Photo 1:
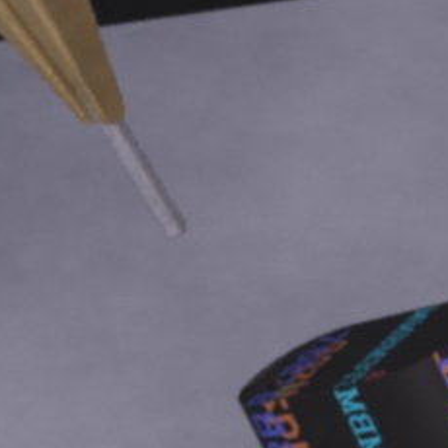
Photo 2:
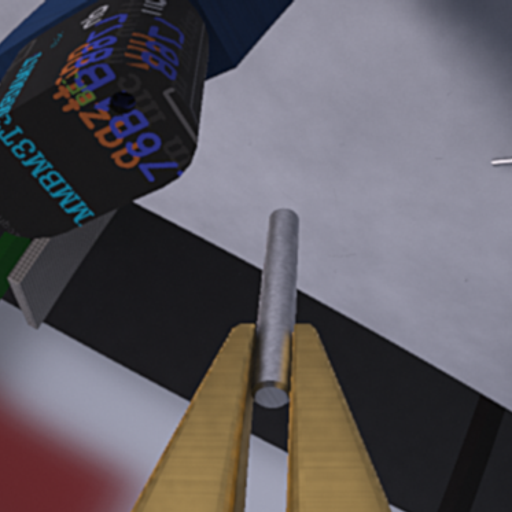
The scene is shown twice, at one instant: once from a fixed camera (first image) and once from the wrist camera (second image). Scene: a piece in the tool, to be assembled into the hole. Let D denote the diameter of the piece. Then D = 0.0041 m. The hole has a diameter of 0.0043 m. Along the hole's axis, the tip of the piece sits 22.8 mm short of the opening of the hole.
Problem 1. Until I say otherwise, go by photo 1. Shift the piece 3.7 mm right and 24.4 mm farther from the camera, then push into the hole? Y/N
No. That move goes the wrong way. Tilt the piece's back end 5 deg right and 7 deg farther from the camera, pivoting on its leading end. Shift the piece 3.7 mm right and 24.4 mm closer to the camera. Then guide it straight in.
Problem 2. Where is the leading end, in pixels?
x=178, y=232
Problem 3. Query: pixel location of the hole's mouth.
x=278, y=380
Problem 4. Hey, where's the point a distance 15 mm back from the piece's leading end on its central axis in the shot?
x=131, y=156
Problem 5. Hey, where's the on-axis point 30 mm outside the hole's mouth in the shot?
x=193, y=210
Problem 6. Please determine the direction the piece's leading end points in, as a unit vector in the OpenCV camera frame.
[0.47, 0.78, 0.41]
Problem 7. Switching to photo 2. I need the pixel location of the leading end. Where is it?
x=284, y=219
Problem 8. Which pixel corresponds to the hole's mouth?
x=122, y=102
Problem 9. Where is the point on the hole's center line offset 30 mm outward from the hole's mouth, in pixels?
x=87, y=231
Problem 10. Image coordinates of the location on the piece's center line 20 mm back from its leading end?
x=276, y=322
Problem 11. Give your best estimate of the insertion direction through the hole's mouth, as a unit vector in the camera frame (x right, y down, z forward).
[-0.08, -0.84, 0.53]
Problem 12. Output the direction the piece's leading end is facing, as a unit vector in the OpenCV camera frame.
[0.00, -0.77, 0.64]
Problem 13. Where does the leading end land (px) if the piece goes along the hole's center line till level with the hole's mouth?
x=278, y=126
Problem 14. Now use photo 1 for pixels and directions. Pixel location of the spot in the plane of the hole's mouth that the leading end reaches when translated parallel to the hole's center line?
x=240, y=356
